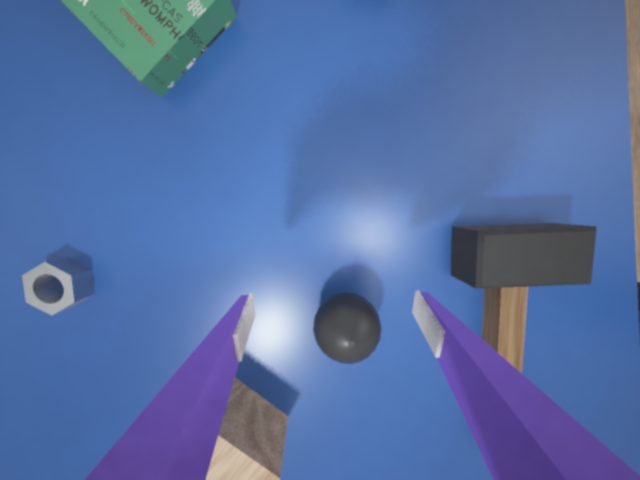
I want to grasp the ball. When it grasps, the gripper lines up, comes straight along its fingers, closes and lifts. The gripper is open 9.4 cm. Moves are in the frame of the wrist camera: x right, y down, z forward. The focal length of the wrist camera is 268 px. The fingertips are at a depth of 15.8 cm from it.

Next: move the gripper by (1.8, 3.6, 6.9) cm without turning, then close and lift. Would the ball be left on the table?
No
